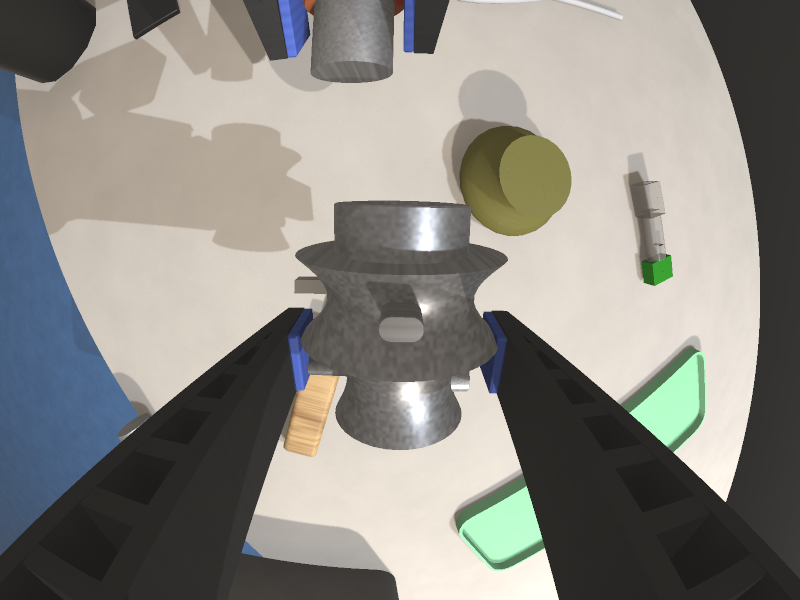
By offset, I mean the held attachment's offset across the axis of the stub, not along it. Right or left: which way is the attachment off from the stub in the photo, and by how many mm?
Right, 11.5 mm

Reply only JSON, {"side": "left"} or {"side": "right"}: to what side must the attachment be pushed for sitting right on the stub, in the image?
{"side": "left"}

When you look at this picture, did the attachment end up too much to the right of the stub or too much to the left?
right

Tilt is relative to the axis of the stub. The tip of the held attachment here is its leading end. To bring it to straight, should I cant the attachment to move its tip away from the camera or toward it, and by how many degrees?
Tip toward the camera, 2.2°

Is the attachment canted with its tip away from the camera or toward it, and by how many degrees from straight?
Tip away from the camera, 2.2°

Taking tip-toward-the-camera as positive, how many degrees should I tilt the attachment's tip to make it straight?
2.2 degrees

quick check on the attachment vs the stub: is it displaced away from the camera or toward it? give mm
toward the camera, 6.1 mm

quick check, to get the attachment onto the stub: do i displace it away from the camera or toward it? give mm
away from the camera, 6.1 mm
